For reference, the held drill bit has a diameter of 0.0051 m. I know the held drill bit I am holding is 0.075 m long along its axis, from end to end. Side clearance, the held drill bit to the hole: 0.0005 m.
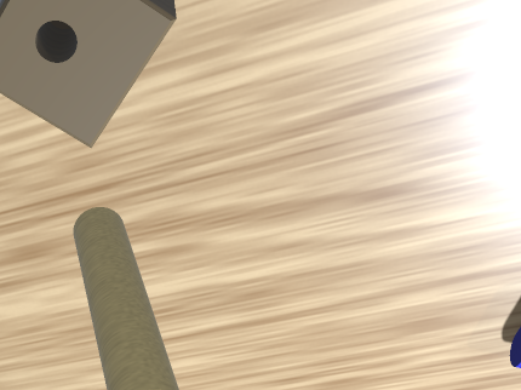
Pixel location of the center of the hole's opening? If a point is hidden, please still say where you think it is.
(56,41)
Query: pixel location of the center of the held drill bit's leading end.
(98,228)
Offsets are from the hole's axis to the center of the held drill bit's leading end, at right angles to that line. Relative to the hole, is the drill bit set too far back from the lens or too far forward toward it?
Too far back from the lens, 2.5 mm.
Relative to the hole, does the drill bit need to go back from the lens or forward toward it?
Forward toward the lens, 2.5 mm.
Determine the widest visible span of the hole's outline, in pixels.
43
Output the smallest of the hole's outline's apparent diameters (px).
41
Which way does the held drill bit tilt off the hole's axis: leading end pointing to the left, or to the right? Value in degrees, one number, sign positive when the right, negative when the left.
-8
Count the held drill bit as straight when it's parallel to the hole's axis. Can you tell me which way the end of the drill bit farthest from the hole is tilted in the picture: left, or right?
Right
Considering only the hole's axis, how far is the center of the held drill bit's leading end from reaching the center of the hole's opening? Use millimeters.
53.3 mm
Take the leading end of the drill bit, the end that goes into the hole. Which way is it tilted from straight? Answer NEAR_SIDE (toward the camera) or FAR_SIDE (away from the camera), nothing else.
FAR_SIDE
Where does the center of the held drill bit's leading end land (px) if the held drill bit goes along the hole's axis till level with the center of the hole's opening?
(110,69)
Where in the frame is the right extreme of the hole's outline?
(77,45)
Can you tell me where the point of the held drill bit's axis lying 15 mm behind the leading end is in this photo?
(117,299)
